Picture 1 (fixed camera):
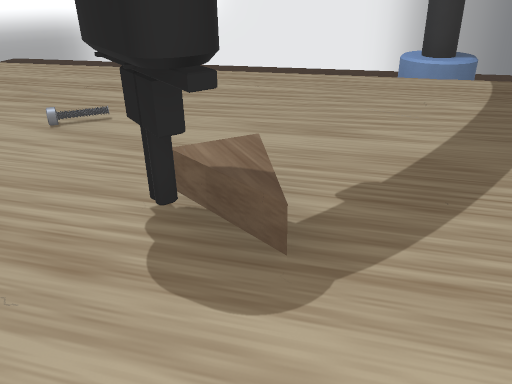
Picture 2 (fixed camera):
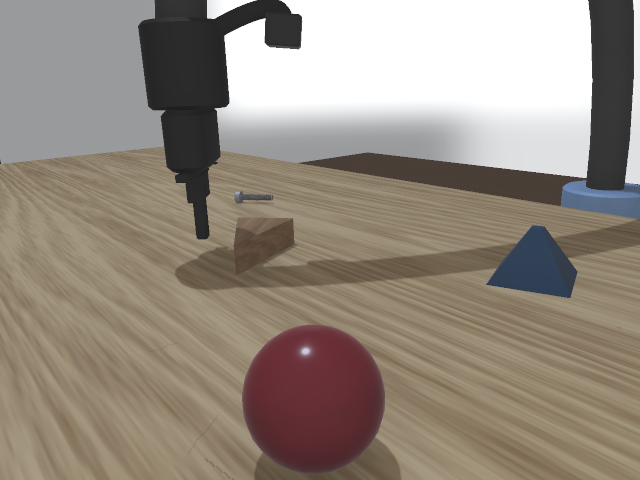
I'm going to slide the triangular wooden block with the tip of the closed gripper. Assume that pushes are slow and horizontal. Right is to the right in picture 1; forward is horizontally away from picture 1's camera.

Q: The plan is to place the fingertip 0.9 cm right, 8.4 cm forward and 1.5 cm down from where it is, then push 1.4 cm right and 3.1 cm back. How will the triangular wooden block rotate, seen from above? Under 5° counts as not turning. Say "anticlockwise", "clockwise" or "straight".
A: straight
